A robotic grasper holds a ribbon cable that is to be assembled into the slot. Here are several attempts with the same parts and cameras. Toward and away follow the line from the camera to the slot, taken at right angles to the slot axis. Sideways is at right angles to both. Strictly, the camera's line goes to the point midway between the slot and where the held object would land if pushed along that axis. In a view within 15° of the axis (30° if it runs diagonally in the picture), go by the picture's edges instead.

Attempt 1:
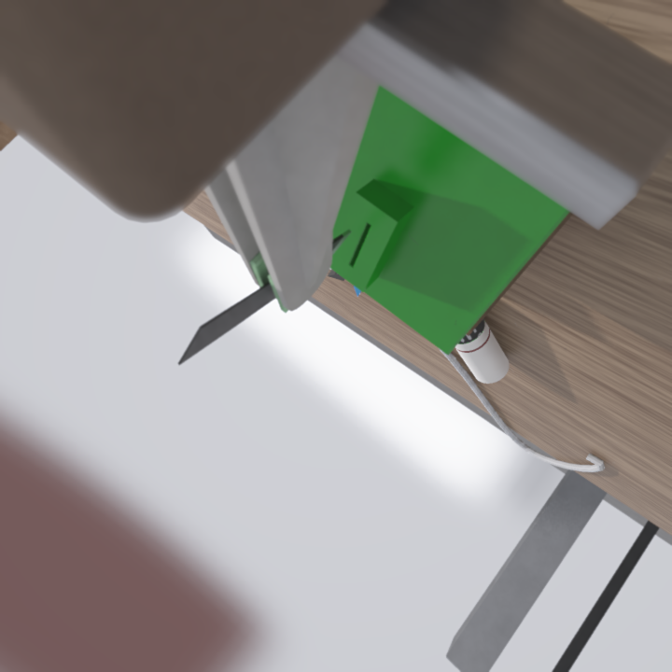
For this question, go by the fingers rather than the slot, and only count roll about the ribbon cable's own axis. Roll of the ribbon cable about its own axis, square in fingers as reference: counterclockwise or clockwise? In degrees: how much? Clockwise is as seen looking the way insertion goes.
clockwise, 12.5°
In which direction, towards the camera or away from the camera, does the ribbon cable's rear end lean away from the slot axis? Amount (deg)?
towards, 5.8°
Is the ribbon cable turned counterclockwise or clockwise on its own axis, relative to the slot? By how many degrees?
clockwise, 12.4°
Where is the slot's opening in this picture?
(359, 246)
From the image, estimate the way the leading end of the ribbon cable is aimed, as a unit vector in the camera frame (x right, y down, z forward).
[0.56, -0.49, 0.67]

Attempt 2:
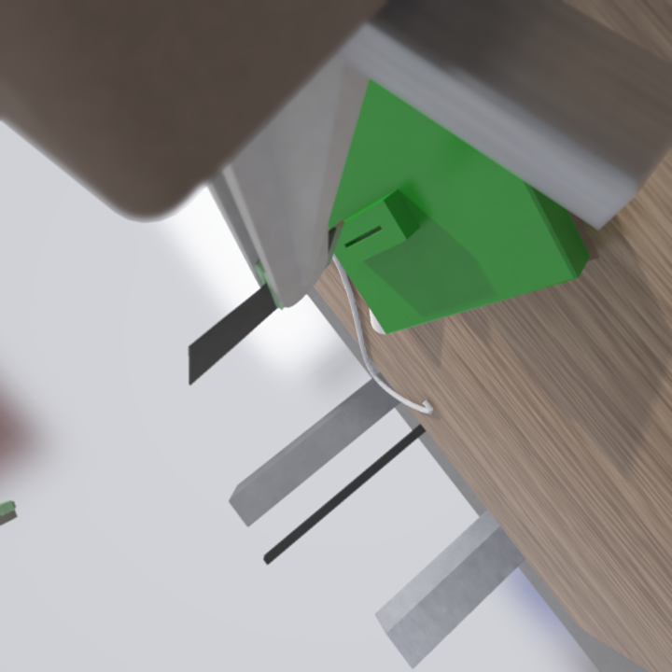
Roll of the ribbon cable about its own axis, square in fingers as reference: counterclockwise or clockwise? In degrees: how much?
0.0°
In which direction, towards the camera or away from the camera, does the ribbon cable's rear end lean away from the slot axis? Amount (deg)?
away, 4.3°
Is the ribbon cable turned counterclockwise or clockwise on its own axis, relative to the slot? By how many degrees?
counterclockwise, 29.1°
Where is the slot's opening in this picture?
(362, 237)
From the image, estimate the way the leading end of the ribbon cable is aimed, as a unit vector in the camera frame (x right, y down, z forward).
[0.58, -0.60, 0.55]

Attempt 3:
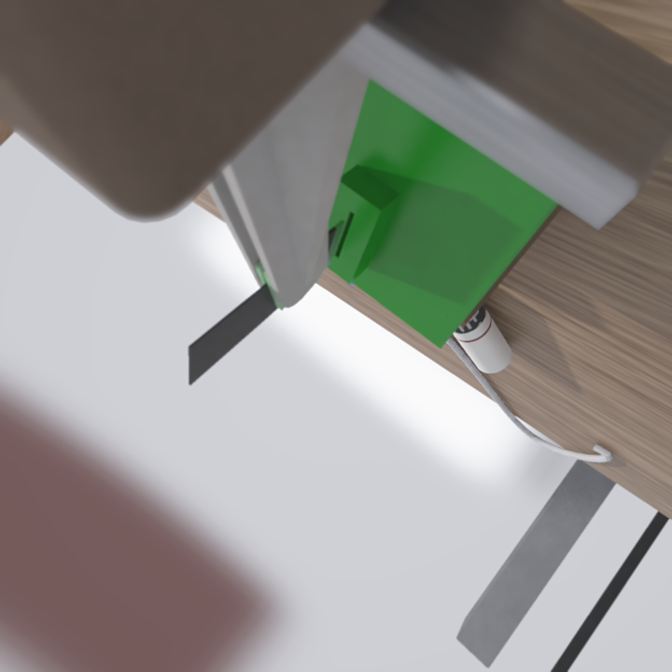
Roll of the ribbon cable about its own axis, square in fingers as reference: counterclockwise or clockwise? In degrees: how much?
0.0°
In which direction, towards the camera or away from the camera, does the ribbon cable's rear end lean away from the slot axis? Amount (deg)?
0.0°
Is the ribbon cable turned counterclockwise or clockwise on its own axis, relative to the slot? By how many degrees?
0.0°
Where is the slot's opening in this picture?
(343, 236)
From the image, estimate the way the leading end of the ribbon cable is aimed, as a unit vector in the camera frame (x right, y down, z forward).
[0.58, -0.60, 0.55]

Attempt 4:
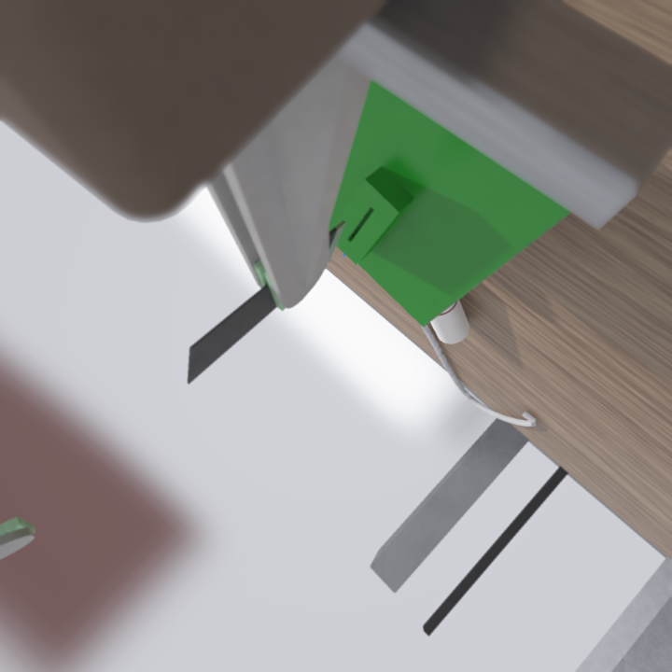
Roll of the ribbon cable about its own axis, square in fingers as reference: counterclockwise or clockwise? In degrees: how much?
clockwise, 2.6°
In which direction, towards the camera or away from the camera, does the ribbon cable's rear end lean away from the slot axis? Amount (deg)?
0.0°
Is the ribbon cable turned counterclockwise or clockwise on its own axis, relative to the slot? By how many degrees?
counterclockwise, 8.5°
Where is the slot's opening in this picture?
(360, 225)
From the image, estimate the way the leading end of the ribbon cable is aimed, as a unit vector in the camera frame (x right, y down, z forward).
[0.58, -0.60, 0.55]

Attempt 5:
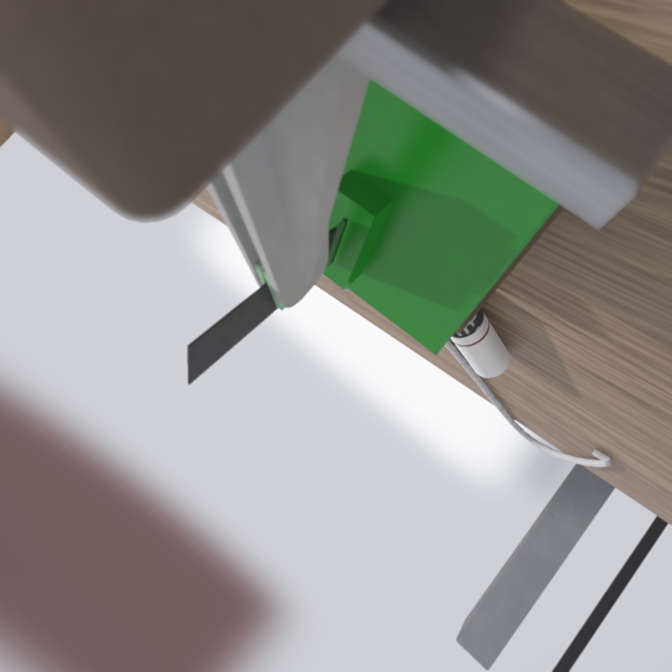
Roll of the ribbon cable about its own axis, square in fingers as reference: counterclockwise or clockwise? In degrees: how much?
0.0°
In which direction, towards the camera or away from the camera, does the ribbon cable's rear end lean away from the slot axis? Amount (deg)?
away, 0.1°
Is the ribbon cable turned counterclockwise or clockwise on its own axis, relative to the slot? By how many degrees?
0.0°
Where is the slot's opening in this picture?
(337, 241)
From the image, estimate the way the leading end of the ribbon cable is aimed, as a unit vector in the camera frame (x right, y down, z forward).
[0.59, -0.59, 0.55]
